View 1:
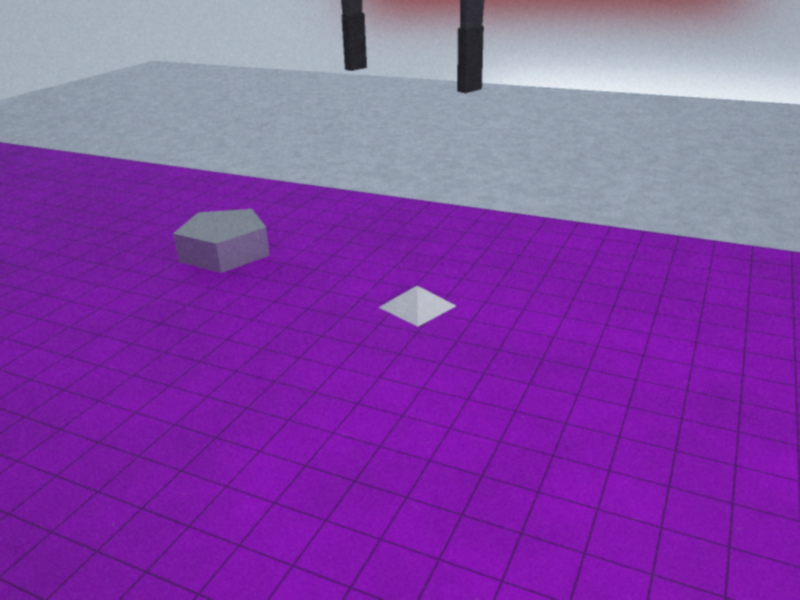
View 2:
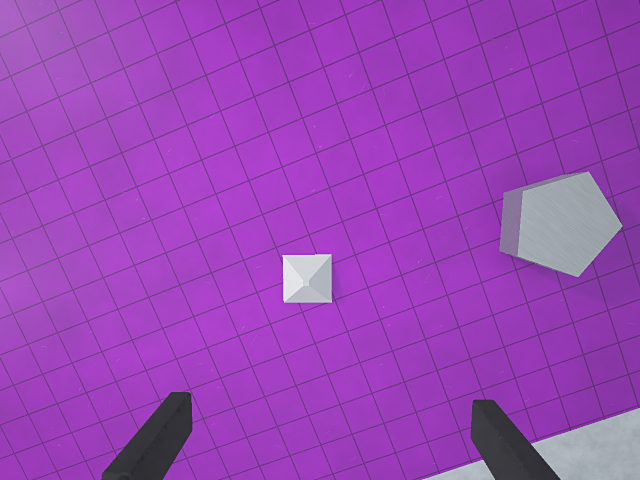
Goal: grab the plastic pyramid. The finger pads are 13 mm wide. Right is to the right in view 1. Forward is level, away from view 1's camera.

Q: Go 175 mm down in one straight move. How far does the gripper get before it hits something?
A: About 160 mm
